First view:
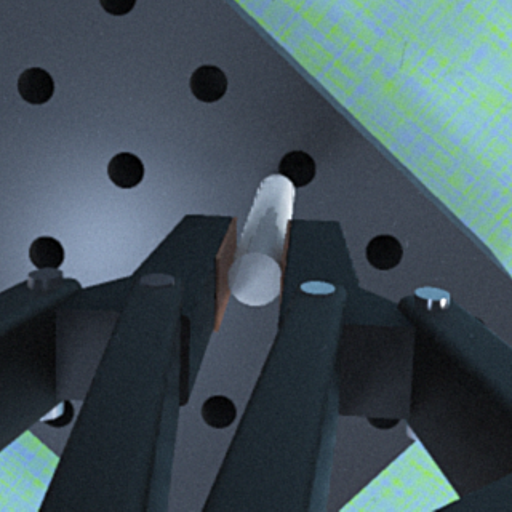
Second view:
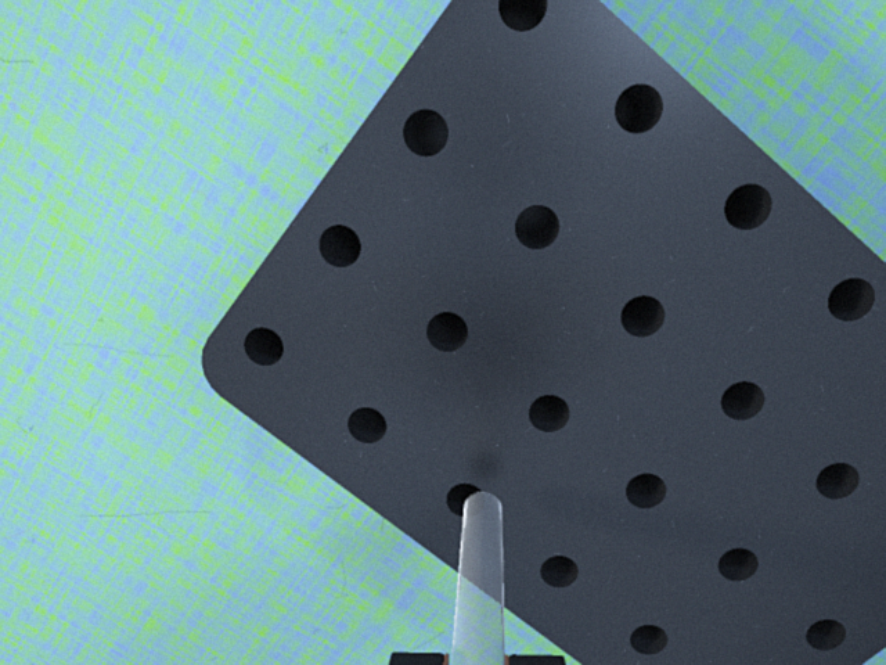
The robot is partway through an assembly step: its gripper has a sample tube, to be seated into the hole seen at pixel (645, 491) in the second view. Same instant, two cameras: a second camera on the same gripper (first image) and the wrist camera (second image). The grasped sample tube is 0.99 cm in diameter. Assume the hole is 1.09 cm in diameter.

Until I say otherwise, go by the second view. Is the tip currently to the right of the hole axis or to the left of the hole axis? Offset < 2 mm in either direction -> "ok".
left

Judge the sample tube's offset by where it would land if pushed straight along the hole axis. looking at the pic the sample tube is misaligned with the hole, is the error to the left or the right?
to the left
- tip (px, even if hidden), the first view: (276, 191)
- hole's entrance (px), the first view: (125, 170)
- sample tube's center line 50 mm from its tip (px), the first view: (262, 247)
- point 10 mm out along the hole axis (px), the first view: (116, 177)
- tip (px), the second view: (483, 507)
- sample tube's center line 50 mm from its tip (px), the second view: (478, 654)
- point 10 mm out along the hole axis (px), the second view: (654, 511)
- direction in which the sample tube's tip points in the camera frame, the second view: [0.08, -0.29, 0.96]
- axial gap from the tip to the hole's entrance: 10.6 mm
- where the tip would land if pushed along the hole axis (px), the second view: (483, 486)
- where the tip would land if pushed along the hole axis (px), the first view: (278, 183)

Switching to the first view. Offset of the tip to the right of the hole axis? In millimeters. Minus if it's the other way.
43.9

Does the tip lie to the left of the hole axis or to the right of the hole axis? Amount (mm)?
right, 43.9 mm
